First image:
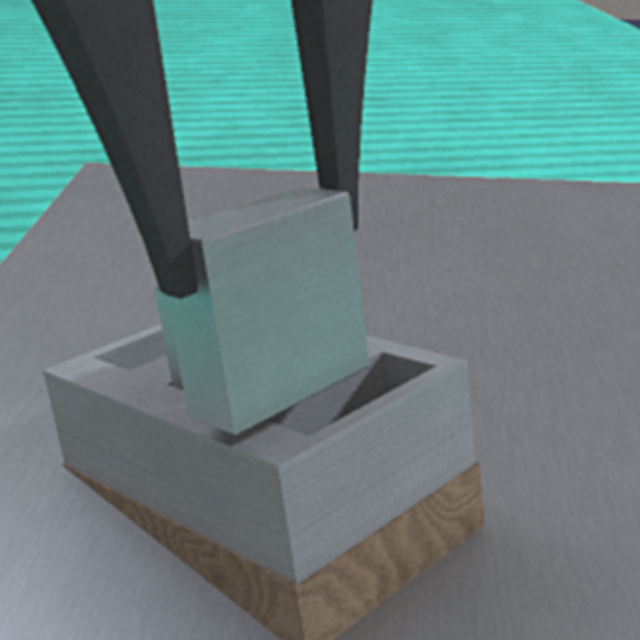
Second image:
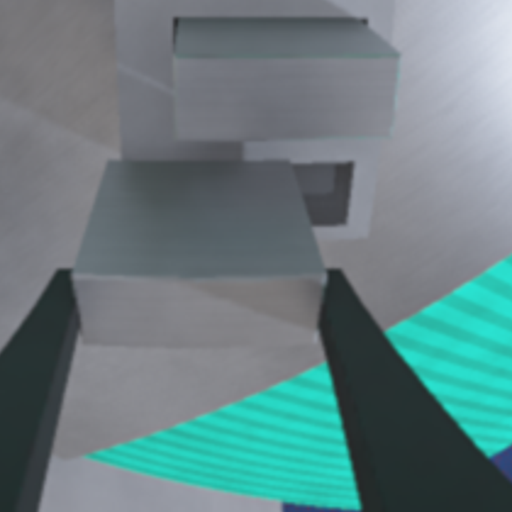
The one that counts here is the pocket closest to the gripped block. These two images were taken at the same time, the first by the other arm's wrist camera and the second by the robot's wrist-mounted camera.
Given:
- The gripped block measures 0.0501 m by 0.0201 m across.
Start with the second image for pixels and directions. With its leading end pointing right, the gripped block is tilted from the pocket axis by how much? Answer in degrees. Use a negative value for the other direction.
0
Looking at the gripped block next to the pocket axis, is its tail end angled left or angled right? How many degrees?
0°
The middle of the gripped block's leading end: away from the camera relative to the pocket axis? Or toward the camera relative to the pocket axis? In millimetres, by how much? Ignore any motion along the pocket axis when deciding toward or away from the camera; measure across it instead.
toward, 8.2 mm
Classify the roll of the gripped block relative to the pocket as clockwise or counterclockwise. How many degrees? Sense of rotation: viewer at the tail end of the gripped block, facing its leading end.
0°
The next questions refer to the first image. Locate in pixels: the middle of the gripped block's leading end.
[282, 391]
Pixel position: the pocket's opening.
[349, 390]
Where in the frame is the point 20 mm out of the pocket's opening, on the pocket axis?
[341, 326]
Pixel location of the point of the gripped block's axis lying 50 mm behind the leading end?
[256, 219]
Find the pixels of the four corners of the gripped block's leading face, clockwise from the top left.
[192, 418], [322, 355], [366, 367], [235, 435]
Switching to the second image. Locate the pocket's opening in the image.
[264, 197]
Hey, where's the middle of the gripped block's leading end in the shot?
[198, 191]
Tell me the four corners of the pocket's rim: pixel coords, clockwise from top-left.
[175, 164], [355, 161], [346, 225], [176, 229]
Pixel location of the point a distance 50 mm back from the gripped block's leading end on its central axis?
[199, 309]
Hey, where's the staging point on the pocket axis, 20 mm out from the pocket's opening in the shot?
[272, 234]
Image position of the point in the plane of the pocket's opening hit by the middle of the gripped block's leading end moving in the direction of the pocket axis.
[198, 180]
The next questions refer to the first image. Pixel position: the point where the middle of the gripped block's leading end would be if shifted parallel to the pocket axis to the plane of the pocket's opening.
[285, 411]
